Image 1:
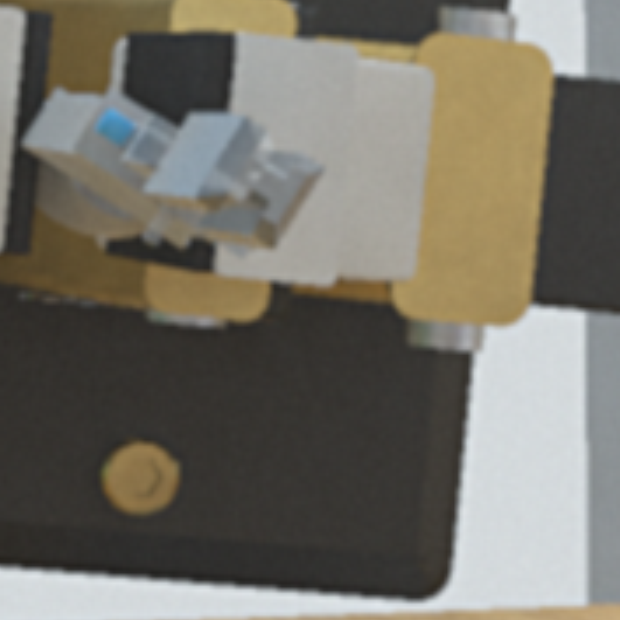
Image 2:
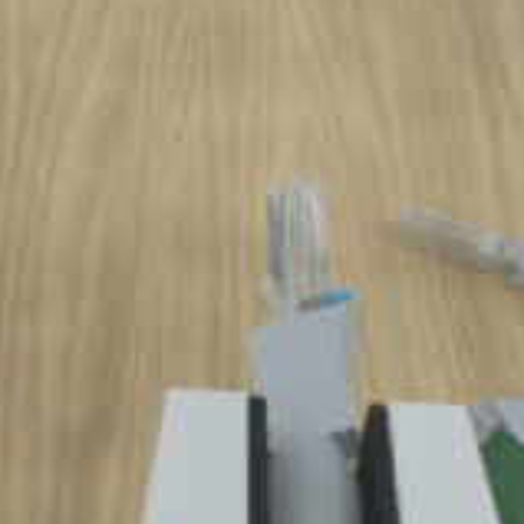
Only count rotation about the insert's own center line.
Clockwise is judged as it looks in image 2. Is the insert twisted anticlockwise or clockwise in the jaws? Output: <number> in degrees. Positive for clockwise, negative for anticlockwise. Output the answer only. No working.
-27.0
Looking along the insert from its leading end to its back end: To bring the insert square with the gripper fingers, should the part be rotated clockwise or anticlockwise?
Anticlockwise
